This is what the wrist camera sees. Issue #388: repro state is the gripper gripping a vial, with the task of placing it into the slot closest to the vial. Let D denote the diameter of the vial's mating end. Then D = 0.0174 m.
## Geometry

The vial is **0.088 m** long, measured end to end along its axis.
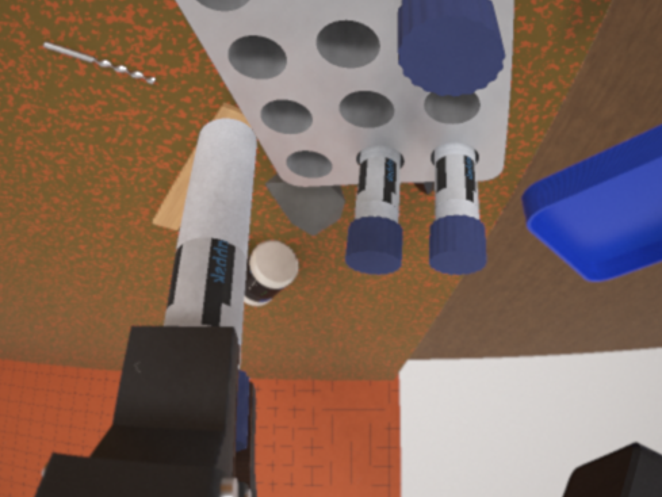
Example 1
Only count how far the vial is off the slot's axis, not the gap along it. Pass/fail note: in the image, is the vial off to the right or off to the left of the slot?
Off to the left
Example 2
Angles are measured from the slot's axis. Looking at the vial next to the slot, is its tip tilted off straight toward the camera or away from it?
Its tip is tilted off away from the camera.
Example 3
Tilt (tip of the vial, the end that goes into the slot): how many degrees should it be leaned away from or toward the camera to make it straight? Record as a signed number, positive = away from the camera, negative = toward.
-11°
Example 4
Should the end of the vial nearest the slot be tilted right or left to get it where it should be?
right
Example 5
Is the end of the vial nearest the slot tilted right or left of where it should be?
left
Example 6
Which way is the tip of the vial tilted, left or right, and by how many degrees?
Left, 5 degrees
